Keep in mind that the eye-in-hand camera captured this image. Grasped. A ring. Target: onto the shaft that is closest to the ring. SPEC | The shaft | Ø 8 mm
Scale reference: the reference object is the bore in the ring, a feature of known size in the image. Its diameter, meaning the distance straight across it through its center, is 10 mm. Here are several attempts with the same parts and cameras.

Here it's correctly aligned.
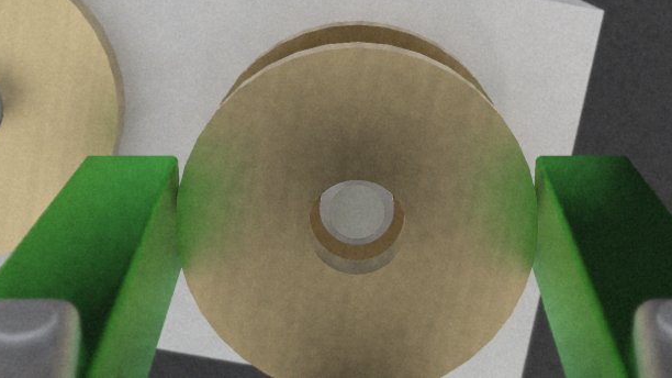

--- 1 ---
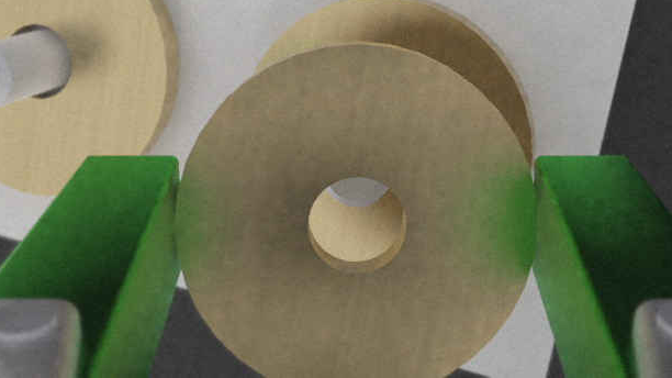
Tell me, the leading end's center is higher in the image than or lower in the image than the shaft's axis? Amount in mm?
lower, 2.8 mm
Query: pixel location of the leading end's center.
(355, 215)
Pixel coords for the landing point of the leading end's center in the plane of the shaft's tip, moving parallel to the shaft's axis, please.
(368, 200)
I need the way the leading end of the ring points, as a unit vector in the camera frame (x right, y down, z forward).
[-0.03, -0.12, 0.99]
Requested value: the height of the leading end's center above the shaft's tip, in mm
5.5 mm
